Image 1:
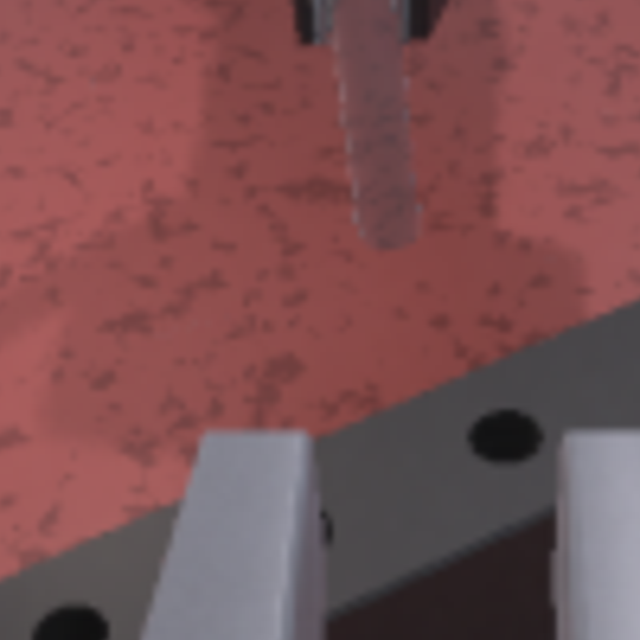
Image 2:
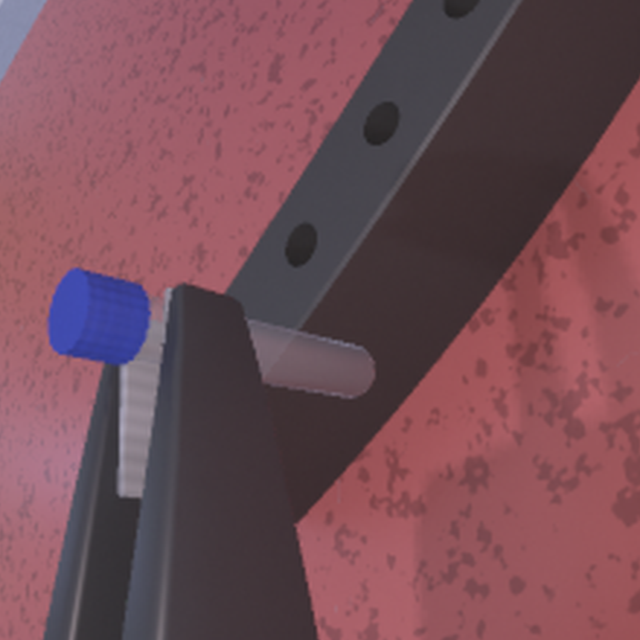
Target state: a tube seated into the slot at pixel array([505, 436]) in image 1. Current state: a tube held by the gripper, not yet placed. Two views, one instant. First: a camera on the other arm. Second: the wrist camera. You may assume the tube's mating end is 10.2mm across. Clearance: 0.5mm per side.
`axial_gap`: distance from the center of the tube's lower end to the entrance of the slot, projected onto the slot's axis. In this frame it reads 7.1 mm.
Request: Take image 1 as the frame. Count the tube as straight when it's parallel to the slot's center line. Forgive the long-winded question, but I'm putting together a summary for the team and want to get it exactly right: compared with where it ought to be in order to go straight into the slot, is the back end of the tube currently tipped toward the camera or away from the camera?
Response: Away
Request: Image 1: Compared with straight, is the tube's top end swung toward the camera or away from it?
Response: The top end is swung away from the camera.
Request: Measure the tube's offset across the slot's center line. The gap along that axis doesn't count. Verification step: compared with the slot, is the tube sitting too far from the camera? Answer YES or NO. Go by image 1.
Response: YES
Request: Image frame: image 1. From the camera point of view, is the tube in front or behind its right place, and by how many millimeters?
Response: Behind, 40.8 mm
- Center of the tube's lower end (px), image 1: [389, 234]
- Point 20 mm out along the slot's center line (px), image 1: [503, 338]
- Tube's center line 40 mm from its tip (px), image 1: [364, 20]
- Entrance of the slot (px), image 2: [300, 244]
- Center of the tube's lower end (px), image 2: [356, 372]
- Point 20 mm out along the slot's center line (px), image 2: [236, 220]
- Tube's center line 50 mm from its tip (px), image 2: [143, 327]
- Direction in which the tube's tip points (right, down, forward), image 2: [0.81, 0.22, 0.55]
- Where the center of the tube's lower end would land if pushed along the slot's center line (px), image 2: [379, 378]
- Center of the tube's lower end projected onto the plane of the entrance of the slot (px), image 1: [392, 266]
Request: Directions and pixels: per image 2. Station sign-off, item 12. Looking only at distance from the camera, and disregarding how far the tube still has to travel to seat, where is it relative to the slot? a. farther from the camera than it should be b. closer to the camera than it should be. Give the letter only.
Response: b
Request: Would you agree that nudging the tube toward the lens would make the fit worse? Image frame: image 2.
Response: Yes
